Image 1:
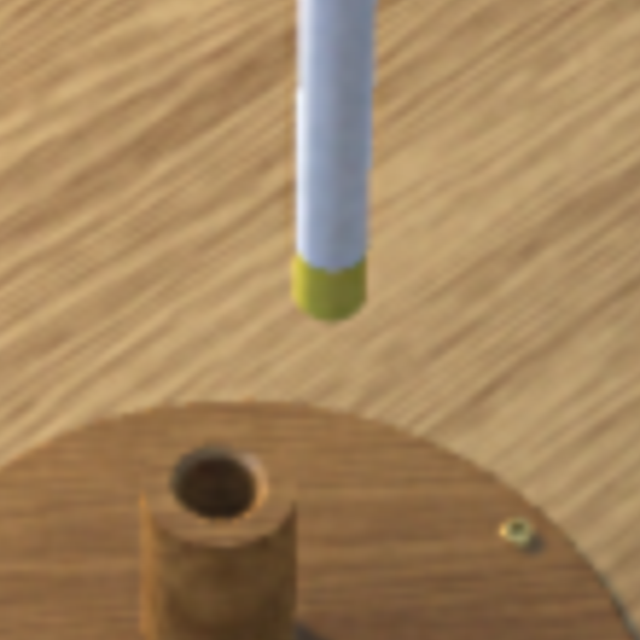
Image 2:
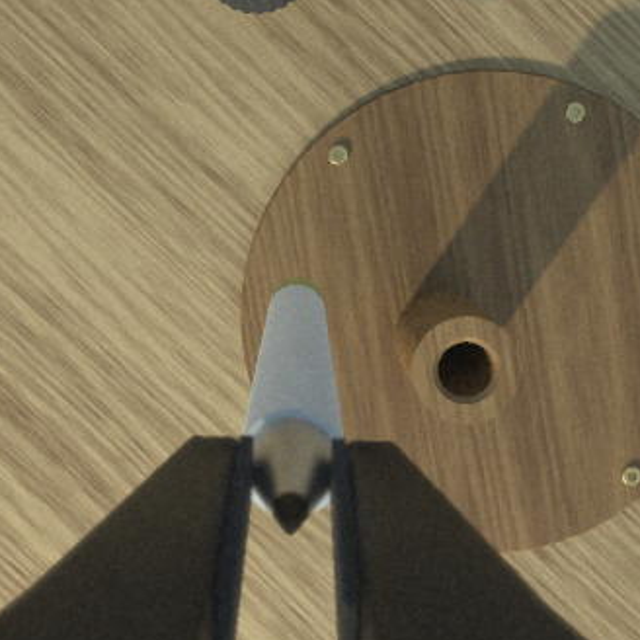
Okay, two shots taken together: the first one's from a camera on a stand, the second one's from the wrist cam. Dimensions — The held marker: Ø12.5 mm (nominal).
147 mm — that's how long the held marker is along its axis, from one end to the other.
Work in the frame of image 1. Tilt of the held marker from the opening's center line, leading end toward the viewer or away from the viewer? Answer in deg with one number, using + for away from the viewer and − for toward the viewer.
0
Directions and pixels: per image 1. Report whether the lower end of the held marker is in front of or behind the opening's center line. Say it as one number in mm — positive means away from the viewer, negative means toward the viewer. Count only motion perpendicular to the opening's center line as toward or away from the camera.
+39.9
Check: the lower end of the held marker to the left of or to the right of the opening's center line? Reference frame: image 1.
Right
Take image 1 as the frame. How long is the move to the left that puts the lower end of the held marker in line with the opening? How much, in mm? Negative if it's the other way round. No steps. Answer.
+18.7
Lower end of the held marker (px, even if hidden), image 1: (330, 299)
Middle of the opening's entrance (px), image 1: (218, 483)
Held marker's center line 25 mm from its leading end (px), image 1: (332, 201)
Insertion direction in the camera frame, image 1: [0.06, 0.77, 0.64]
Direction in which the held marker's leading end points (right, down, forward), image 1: [0.06, 0.77, 0.64]
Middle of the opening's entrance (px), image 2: (466, 370)
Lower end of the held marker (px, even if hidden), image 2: (296, 302)
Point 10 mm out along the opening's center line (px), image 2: (473, 379)
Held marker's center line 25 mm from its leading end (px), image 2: (296, 319)
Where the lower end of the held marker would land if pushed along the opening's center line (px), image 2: (296, 301)
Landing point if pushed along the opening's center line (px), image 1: (330, 306)
